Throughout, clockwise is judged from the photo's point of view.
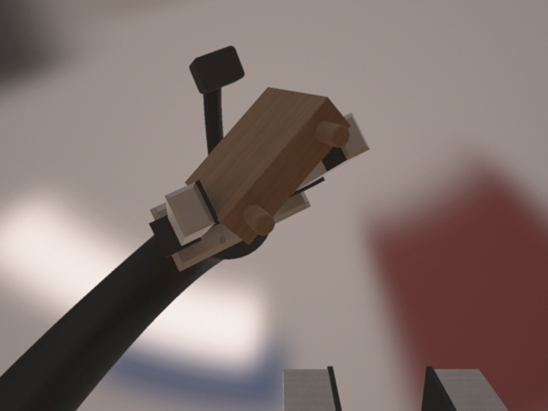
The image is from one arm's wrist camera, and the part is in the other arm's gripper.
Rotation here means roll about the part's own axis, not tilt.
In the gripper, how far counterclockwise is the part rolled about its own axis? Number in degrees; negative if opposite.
26.5
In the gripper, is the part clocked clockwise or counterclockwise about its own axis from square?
Counterclockwise
